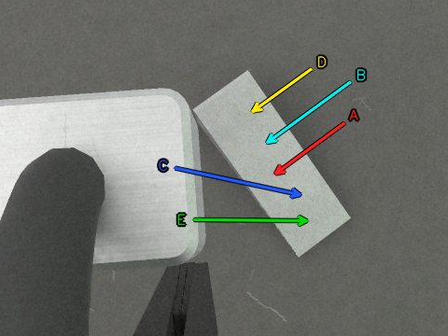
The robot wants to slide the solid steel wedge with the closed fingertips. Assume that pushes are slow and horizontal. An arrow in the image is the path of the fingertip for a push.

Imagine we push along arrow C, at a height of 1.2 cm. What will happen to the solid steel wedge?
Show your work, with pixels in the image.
The push goes from (175, 168) to (299, 194).
In the image, it goes mostly right.
The center of mass is at (259, 148).
The push's line passes below the center of mass.
Pushing right, below the center of mass, turns it counterclockwise.
Answer: It slides, and turns counterclockwise by about 20° (seen from above).
